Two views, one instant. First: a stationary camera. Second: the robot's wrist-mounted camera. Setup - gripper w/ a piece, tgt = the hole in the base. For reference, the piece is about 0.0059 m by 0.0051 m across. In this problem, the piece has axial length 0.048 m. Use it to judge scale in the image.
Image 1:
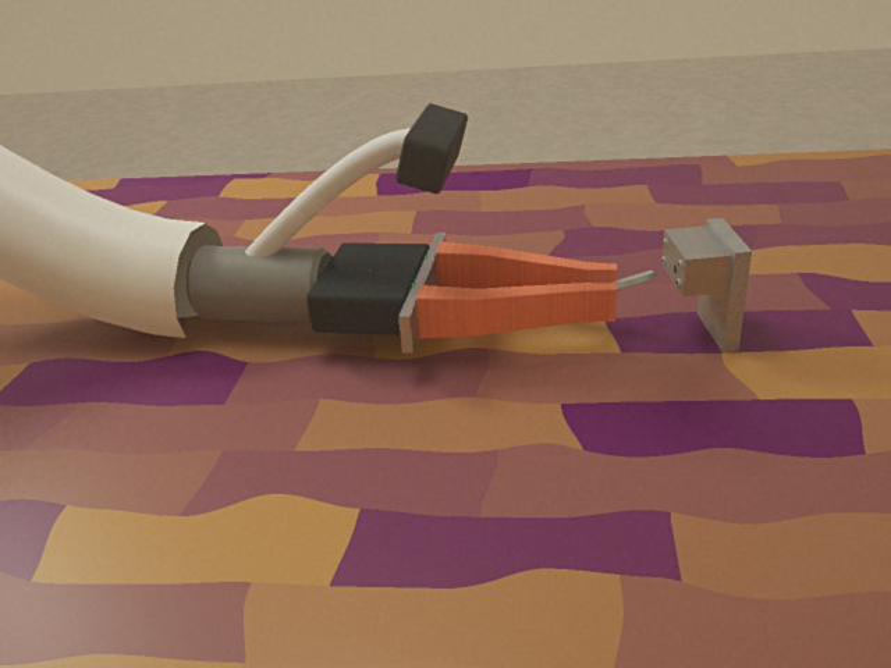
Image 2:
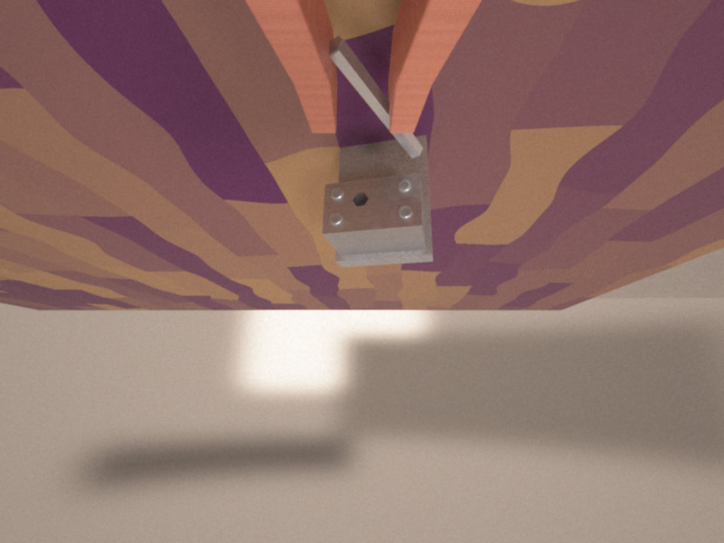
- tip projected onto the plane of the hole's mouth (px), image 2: (417, 160)
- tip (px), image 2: (416, 151)
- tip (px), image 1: (652, 275)
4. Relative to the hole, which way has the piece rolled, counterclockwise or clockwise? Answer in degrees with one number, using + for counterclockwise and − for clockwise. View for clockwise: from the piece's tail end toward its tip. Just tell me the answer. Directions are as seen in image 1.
1
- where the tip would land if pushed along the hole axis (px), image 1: (661, 274)
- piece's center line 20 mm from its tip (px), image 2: (388, 116)
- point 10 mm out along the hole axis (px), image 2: (353, 185)
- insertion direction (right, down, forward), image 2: [0.24, 0.30, 0.93]
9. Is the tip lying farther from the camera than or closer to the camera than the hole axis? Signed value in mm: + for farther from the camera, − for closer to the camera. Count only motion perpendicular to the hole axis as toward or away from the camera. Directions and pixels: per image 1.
25.7
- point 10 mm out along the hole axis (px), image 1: (656, 271)
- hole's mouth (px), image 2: (360, 199)
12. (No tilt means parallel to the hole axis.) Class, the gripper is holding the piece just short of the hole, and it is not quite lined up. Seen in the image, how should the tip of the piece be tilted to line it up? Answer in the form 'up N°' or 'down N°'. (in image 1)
down 10°
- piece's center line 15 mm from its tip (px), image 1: (630, 282)
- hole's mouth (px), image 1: (675, 269)
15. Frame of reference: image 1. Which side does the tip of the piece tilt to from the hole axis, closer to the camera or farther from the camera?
farther
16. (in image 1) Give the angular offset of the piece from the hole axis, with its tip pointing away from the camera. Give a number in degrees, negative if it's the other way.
18
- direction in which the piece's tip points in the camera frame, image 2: [0.55, 0.27, 0.79]
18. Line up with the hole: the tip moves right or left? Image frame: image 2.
left
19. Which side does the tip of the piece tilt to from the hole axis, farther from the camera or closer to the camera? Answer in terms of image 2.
closer
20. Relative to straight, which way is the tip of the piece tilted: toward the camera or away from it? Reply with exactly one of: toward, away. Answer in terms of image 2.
toward
